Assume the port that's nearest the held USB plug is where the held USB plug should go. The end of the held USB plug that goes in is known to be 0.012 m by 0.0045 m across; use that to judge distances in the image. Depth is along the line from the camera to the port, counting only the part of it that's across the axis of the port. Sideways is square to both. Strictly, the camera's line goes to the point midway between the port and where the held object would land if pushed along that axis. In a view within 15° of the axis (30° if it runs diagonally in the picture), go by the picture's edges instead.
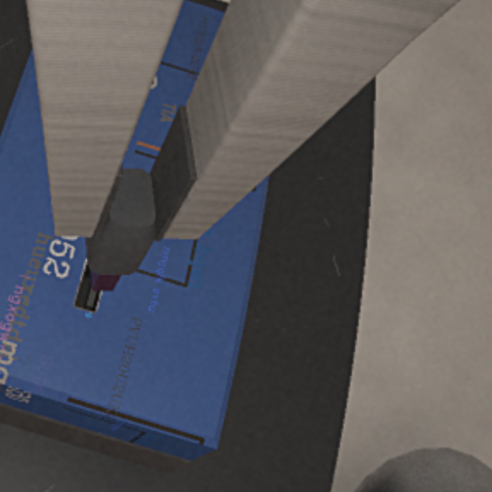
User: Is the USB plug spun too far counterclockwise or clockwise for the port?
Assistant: Counterclockwise
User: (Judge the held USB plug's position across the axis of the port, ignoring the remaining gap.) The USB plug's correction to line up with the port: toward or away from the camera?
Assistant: Toward
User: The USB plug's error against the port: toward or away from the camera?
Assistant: Away
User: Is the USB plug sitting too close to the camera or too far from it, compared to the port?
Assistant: Too far
